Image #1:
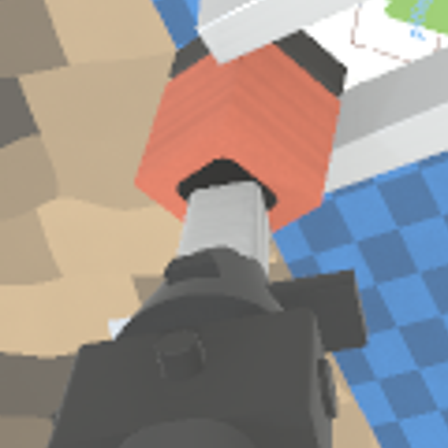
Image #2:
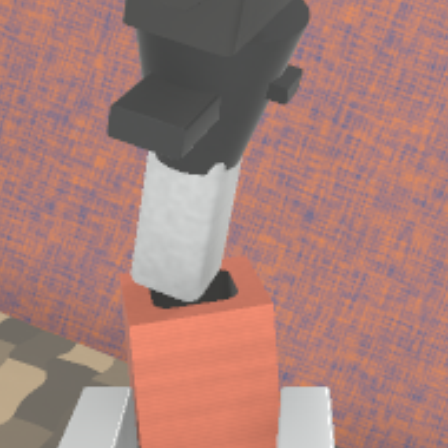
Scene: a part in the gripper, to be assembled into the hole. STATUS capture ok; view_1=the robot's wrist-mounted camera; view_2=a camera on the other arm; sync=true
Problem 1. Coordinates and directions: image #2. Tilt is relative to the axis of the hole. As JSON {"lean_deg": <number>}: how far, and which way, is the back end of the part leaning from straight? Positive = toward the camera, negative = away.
{"lean_deg": 18.0}
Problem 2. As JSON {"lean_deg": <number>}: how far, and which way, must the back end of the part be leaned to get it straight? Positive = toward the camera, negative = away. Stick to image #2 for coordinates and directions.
{"lean_deg": -18.0}
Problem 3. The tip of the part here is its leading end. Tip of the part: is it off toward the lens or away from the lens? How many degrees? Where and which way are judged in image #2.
Away from the lens, 18.0°
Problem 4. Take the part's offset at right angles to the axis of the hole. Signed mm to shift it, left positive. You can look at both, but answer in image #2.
-1.6 mm
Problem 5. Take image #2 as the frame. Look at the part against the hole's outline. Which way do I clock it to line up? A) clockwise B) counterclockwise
B
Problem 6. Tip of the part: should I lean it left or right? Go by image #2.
Right.
